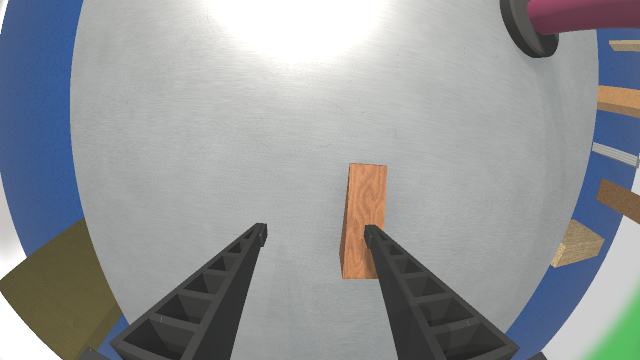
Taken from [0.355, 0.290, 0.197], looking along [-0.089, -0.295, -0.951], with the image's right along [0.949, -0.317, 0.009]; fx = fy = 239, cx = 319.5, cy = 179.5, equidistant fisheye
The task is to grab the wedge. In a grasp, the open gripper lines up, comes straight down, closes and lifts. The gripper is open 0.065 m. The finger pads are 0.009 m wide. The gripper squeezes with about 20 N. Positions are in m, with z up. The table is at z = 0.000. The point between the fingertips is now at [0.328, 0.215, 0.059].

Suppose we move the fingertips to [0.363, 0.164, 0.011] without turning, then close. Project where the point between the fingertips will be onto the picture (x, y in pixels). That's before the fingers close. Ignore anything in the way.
[369, 238]

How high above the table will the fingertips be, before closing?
0.011 m

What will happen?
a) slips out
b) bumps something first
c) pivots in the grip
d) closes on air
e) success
e

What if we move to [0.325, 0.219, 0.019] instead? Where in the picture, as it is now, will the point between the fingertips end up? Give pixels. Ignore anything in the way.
[310, 202]
